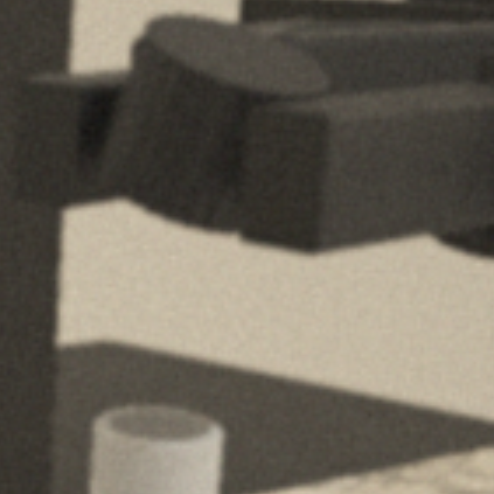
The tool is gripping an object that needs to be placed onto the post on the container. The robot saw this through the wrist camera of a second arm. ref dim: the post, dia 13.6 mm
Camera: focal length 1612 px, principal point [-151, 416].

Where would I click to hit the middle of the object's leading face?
[184, 189]
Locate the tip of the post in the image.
[158, 425]
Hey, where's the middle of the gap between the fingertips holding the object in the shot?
[155, 161]
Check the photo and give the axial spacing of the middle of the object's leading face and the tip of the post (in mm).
25.9 mm
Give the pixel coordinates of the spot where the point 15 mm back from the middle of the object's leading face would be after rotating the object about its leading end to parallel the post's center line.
[195, 41]
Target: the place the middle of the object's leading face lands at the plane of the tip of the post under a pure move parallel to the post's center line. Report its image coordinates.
[166, 427]
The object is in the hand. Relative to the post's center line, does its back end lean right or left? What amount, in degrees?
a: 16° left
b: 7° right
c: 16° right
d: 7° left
c
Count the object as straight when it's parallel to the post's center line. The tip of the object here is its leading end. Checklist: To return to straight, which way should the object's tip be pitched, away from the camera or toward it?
The tip should be pitched 14° toward the camera.
